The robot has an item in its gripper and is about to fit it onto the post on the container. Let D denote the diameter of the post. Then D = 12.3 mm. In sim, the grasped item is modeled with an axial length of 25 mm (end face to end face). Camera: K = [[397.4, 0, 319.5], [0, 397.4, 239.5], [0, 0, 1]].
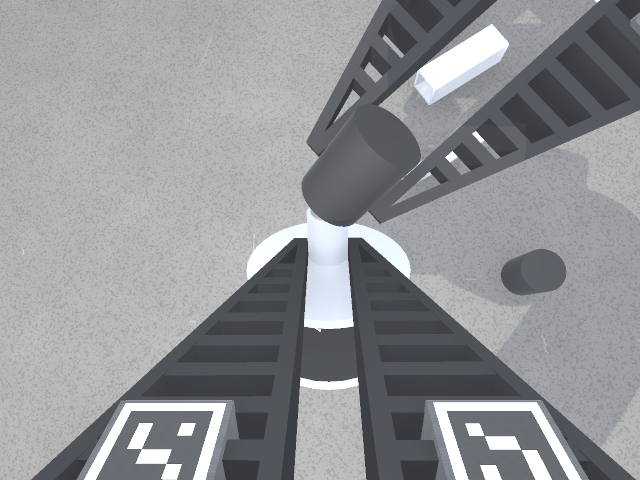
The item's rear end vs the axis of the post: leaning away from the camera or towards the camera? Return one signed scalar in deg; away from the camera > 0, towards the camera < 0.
-21.0

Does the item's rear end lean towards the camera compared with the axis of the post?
Yes

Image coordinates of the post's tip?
[327, 211]

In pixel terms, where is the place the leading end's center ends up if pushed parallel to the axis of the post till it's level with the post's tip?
[331, 220]

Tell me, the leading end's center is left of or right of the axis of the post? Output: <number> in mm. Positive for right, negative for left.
1.1

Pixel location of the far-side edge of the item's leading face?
[336, 175]

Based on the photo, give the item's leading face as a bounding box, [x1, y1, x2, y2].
[300, 170, 359, 227]

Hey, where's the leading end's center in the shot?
[331, 197]

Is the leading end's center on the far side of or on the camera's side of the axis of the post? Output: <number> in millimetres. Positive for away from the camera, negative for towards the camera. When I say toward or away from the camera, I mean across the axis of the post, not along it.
-5.2

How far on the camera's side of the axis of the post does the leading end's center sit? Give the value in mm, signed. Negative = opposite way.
5.2

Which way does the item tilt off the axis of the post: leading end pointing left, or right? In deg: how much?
Left, 31.5 degrees

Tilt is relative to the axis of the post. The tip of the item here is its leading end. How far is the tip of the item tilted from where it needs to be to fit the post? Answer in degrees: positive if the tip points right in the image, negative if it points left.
-31.5°

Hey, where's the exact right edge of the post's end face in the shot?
[348, 211]

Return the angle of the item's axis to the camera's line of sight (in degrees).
50.5 degrees

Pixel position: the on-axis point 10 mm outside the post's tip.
[327, 179]

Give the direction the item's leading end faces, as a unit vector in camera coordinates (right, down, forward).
[-0.50, 0.50, 0.71]

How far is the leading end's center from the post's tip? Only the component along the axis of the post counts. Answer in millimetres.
7.1 mm
